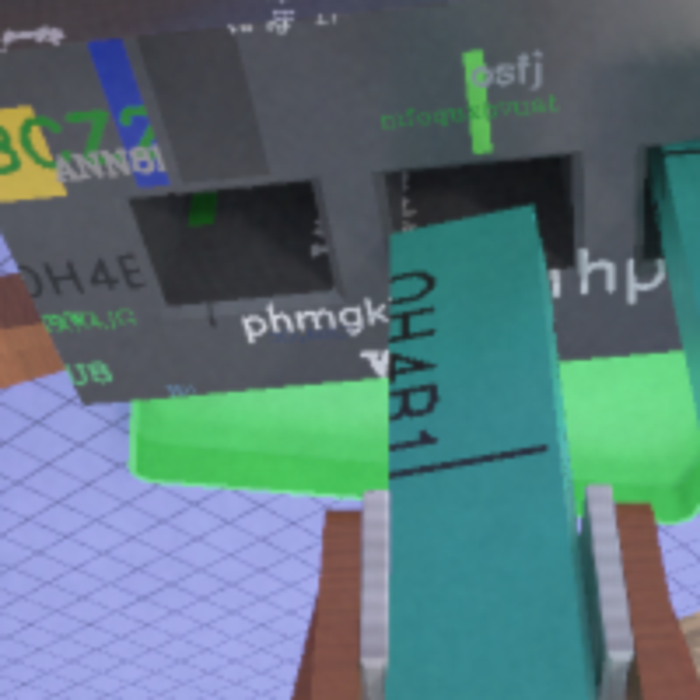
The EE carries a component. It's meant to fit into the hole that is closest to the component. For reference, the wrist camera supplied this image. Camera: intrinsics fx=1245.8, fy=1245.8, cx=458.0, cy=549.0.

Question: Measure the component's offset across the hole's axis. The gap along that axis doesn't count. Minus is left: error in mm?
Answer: -1.5 mm

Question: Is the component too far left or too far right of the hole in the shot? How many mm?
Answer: Left, 1.5 mm

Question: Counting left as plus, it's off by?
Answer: 1.5 mm

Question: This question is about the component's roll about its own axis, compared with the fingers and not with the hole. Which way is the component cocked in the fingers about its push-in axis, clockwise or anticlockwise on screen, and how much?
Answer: anticlockwise, 12.3°

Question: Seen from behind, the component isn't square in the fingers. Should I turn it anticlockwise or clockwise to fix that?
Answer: clockwise

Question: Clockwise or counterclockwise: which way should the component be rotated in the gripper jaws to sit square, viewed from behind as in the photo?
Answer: Clockwise

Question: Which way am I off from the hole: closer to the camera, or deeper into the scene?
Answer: Deeper into the scene.

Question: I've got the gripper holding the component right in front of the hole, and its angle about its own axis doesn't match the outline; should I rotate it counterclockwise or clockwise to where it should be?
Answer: Rotate it 7.1° clockwise.

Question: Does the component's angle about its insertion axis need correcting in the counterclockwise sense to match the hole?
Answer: No.

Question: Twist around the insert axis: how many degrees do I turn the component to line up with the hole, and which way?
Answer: 7.1°, clockwise
